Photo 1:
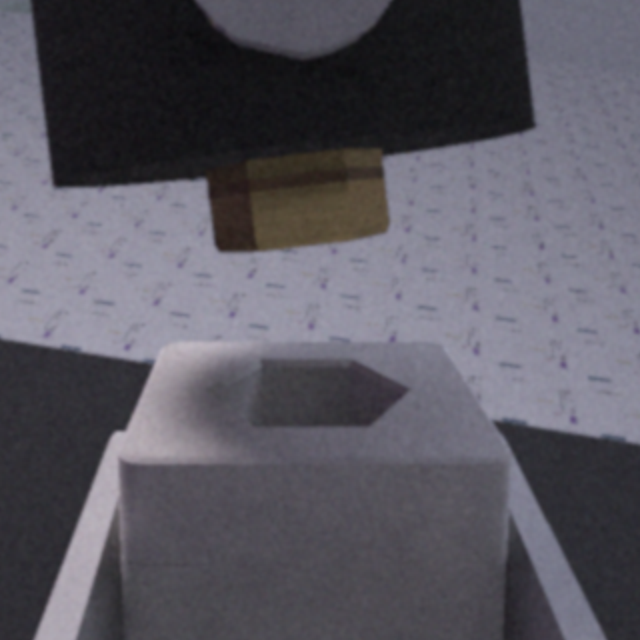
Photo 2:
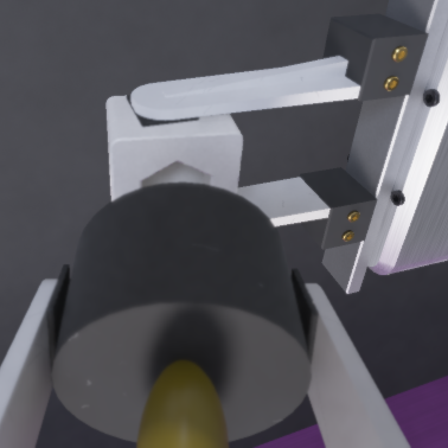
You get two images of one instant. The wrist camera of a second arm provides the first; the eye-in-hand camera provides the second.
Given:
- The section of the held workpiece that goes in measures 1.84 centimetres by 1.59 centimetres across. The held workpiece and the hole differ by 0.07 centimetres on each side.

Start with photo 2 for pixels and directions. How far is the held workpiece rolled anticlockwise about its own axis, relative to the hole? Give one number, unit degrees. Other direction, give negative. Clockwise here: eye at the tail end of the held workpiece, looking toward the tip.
0.6
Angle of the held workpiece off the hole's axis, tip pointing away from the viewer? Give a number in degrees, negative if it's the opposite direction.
-4.8
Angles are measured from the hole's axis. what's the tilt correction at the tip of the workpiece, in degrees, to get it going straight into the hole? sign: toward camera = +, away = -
-4.8°
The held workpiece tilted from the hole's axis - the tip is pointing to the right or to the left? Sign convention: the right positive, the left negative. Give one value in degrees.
10.2
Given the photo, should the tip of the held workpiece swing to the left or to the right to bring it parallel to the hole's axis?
Left
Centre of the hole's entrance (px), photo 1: (308, 389)
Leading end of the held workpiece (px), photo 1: (303, 243)
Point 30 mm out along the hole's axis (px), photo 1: (310, 99)
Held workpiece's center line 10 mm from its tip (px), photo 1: (291, 147)
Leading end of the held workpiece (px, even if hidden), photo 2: (179, 238)
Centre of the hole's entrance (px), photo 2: (176, 196)
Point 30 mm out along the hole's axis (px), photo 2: (200, 284)
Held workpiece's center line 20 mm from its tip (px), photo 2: (180, 316)
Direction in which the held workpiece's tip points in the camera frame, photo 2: [0.01, -0.63, 0.77]
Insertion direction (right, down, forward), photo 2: [-0.15, -0.53, 0.83]
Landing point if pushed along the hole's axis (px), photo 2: (169, 198)
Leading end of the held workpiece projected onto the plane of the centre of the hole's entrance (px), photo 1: (302, 382)
